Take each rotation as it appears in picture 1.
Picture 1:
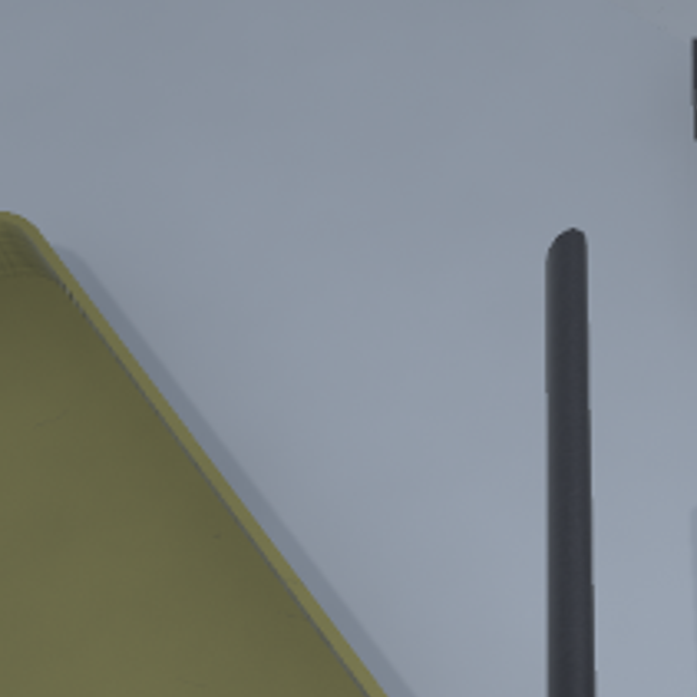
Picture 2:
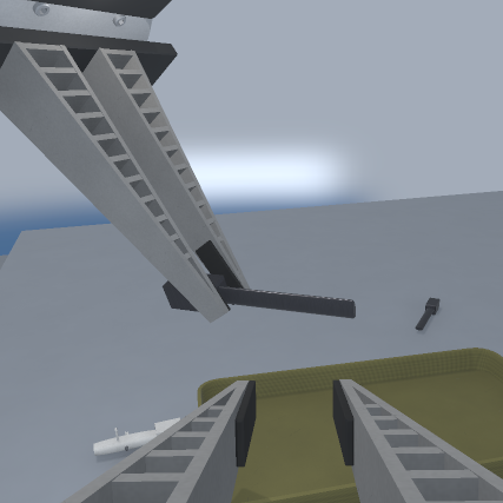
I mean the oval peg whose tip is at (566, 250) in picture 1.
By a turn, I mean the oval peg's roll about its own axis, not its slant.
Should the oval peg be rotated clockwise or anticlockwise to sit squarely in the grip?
Anticlockwise
